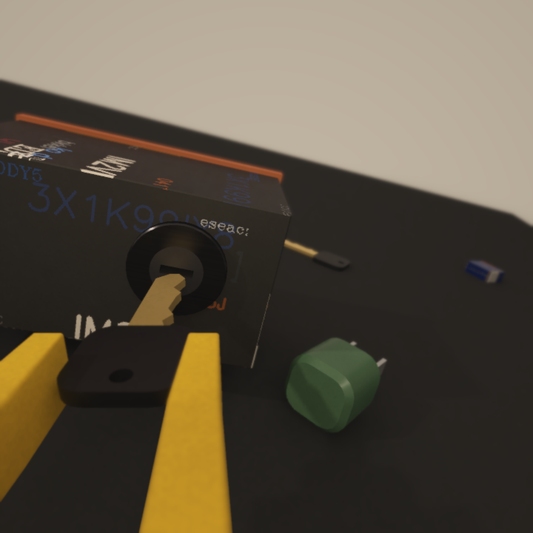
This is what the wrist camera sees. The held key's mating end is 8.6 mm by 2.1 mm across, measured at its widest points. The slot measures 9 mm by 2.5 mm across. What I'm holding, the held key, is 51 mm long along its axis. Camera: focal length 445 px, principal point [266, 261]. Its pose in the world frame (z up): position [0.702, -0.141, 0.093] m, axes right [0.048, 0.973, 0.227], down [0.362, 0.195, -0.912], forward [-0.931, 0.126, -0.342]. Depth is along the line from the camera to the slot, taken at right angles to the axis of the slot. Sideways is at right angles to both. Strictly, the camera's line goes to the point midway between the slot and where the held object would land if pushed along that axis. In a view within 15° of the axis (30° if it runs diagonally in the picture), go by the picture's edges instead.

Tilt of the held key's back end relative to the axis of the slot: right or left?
left
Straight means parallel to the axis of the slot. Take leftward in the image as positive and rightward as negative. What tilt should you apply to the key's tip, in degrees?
3°
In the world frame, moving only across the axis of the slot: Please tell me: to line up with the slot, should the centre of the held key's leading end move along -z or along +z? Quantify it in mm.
0.9 mm +z
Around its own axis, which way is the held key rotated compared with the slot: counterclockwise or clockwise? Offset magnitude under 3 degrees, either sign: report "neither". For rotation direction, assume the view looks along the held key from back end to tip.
counterclockwise
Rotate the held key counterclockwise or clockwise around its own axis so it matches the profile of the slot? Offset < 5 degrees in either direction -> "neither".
clockwise
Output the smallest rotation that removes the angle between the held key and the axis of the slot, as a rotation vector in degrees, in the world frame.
[0, 0, 3]
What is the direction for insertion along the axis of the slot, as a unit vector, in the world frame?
[-1.00, 0.00, 0.00]
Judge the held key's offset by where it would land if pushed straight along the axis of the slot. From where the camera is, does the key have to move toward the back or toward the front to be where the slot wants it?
front
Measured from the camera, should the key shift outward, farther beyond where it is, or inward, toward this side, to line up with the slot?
Inward
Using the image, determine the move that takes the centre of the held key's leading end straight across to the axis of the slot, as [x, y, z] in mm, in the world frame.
[0.0, 0.0, 0.9]
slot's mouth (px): [176, 271]
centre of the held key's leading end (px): [174, 277]
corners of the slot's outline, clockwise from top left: [160, 264], [193, 270], [192, 279], [159, 272]
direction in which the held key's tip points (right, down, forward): [0.00, -0.35, 0.94]
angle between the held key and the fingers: 0 degrees
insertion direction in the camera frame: [-0.05, -0.36, 0.93]
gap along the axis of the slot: 2.0 mm
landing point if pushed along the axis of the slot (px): [175, 274]
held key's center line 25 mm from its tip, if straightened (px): [158, 323]
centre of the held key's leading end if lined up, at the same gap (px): [175, 274]
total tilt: 3 degrees
